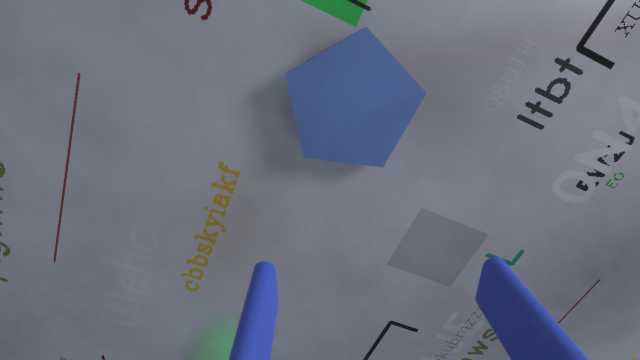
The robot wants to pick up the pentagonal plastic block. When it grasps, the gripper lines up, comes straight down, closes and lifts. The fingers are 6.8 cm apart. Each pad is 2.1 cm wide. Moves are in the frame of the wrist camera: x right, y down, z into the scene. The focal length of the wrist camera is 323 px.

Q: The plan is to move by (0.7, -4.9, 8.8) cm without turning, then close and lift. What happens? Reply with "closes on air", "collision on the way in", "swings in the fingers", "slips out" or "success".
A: collision on the way in

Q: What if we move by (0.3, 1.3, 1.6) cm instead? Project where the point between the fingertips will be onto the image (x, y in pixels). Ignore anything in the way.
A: (378, 300)
